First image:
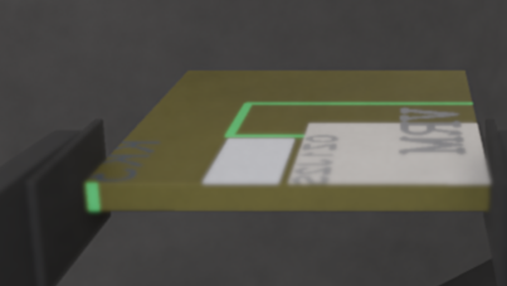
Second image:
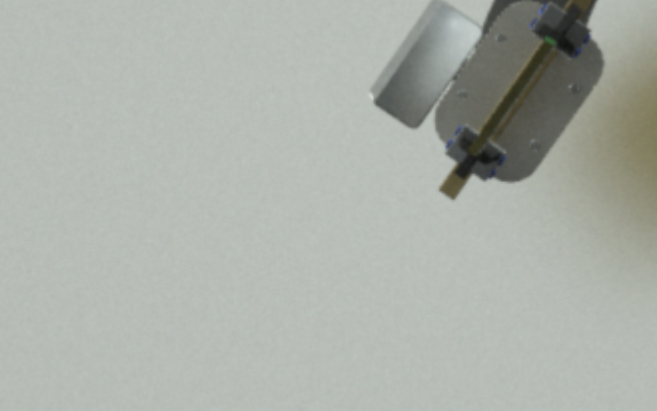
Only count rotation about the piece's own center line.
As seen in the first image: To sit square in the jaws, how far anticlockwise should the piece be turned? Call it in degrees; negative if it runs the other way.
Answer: 0
